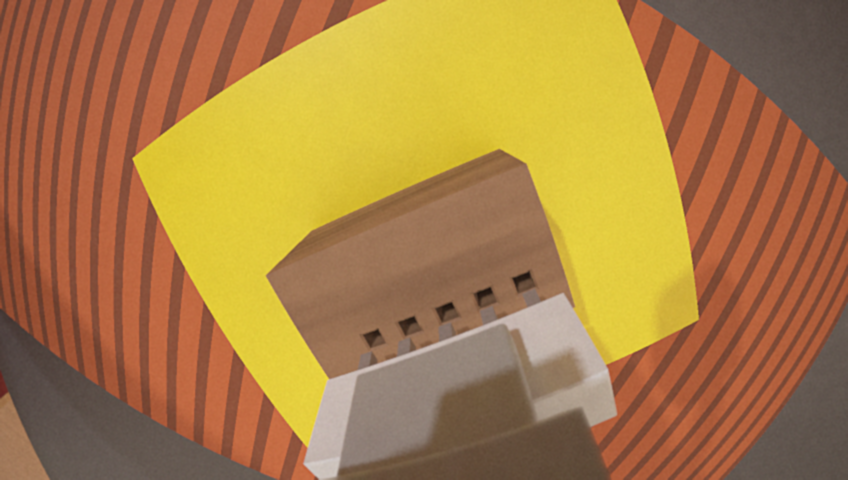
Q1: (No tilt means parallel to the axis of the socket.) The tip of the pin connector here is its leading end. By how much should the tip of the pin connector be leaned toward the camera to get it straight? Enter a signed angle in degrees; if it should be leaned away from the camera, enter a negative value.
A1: -4°
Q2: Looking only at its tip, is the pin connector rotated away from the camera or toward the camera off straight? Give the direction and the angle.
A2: Toward the camera, 4°
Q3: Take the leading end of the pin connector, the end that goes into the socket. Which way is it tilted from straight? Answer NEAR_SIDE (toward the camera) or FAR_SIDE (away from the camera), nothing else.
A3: NEAR_SIDE
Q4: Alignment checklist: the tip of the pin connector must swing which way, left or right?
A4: right
